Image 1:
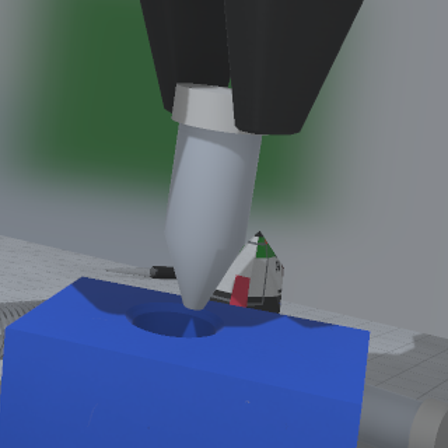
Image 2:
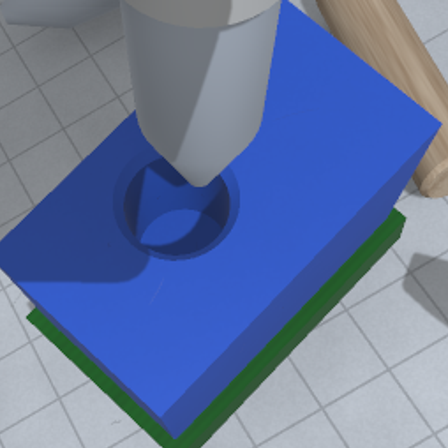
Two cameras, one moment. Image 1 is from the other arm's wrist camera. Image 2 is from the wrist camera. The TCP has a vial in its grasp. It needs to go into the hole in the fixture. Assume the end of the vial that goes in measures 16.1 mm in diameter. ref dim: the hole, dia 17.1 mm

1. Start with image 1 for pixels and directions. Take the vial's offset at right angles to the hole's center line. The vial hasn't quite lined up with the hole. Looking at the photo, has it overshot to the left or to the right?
It has overshot to the right.
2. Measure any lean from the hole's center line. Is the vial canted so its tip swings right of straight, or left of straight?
Left
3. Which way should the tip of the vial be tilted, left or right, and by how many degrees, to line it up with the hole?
Right, 3 degrees
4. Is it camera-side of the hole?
Yes.
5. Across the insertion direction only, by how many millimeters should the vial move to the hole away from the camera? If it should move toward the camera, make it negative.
+2 mm
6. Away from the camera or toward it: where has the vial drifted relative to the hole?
Toward it
